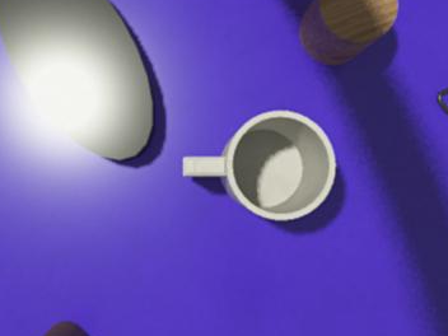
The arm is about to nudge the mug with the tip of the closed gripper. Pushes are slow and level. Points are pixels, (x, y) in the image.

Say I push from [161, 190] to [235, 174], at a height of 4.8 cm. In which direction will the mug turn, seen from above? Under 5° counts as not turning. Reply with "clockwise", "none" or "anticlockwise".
none

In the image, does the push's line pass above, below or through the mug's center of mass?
Through it

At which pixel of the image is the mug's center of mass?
[260, 167]
